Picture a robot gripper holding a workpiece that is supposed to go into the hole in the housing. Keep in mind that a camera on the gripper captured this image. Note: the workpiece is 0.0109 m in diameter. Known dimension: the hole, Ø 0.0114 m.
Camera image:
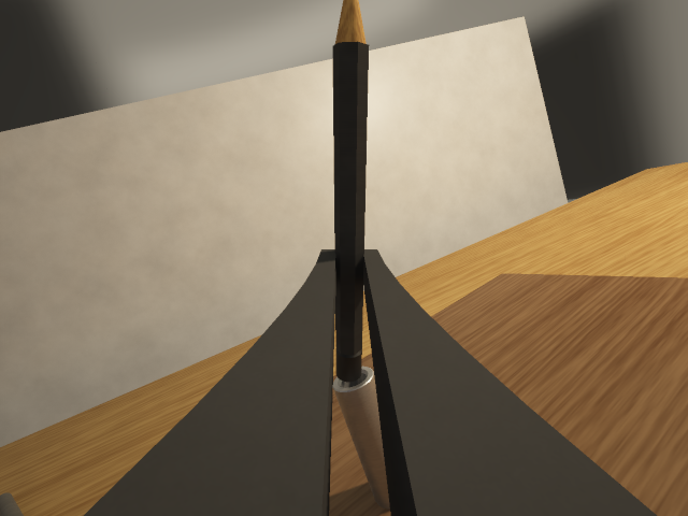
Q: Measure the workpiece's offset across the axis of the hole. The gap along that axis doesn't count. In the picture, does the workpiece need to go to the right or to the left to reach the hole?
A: It needs to go to the right.

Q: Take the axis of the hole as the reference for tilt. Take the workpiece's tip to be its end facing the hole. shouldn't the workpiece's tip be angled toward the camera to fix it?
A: yes

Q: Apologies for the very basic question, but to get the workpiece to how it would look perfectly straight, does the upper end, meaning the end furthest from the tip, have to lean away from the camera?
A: Yes

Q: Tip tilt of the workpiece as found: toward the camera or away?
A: As found, the tip is tilted 16° away from the camera.

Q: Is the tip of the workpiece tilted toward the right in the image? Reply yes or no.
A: no
